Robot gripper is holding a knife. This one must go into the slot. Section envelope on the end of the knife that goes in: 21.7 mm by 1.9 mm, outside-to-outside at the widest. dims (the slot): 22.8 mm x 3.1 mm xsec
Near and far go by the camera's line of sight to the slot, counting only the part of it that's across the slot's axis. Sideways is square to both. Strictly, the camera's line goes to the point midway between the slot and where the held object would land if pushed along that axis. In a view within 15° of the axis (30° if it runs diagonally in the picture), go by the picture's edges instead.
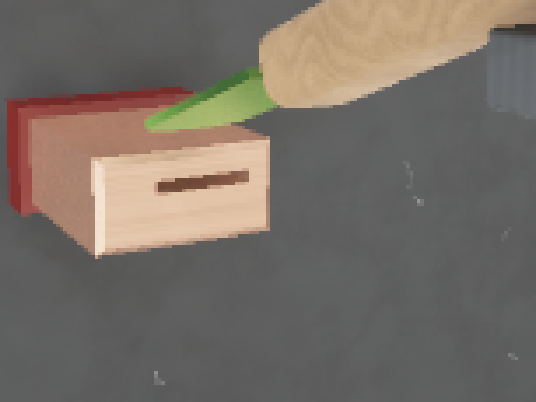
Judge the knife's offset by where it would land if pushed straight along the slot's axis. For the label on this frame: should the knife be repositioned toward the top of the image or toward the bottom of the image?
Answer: Bottom
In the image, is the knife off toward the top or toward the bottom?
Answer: Top
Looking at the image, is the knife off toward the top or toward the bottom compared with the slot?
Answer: It's off toward the top of the image.
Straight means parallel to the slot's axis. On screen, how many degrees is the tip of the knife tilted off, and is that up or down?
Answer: 18.4°, down
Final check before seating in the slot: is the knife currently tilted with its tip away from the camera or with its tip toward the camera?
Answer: It is tilted with its tip 12.2° away from the camera.
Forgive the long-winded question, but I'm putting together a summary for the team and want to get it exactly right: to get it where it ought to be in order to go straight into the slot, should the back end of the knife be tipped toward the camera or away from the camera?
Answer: Away
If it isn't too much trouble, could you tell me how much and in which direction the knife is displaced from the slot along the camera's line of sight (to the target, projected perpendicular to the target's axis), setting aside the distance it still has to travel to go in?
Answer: 13 mm toward the camera
